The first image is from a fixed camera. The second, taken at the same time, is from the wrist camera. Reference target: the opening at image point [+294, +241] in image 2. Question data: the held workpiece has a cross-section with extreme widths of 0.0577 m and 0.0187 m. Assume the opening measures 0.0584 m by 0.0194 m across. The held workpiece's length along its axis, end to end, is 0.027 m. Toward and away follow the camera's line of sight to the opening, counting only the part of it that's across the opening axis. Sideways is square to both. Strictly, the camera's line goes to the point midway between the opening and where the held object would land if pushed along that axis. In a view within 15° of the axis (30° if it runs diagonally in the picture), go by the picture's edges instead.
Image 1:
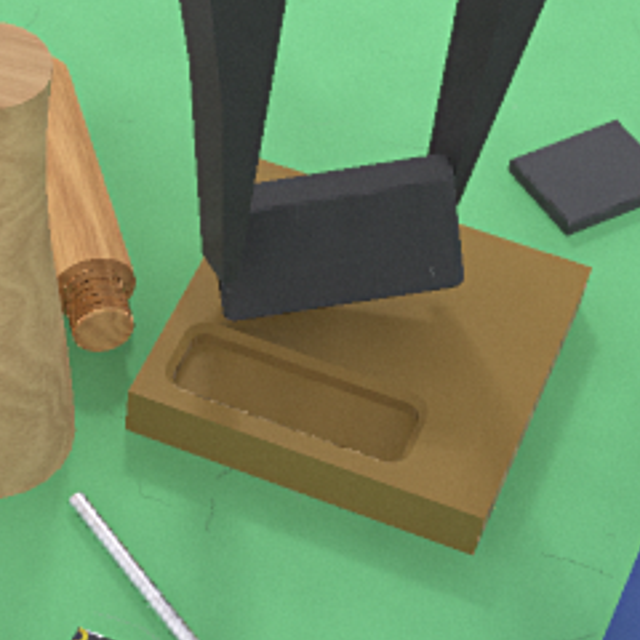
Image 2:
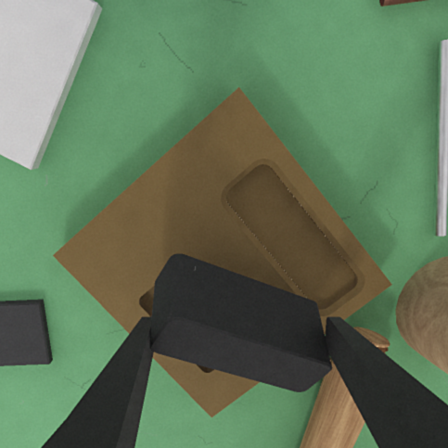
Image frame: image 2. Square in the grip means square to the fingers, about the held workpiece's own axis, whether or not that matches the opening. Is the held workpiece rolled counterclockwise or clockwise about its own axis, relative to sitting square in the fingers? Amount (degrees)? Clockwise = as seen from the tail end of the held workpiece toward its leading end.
Clockwise, 27°
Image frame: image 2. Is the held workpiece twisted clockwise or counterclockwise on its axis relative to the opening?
Counterclockwise
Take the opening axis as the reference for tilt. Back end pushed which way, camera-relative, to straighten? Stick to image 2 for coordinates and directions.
Toward the camera.
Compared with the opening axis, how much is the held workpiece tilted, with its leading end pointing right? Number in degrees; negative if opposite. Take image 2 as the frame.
12
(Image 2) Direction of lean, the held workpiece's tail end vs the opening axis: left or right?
Left
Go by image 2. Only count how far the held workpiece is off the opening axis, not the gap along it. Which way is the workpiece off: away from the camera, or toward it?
away
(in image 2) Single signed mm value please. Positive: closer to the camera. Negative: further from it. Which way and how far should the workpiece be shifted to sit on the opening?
6
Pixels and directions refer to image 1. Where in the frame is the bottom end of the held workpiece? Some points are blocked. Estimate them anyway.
(342, 290)
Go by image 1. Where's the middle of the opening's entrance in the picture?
(296, 390)
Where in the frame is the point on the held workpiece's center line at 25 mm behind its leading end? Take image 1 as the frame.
(329, 193)
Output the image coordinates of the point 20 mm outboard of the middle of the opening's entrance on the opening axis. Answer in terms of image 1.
(306, 335)
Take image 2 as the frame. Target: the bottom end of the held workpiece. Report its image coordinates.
(238, 294)
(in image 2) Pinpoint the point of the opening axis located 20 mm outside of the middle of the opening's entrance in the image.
(306, 255)
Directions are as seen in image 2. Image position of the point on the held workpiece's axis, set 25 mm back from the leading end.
(243, 353)
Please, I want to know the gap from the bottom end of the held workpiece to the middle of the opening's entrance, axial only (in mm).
10 mm
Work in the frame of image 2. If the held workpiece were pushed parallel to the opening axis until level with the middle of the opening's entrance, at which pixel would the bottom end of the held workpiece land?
(236, 285)
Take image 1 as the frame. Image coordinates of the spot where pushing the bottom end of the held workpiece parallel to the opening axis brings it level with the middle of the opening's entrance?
(336, 317)
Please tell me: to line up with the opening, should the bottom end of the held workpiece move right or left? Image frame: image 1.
Left
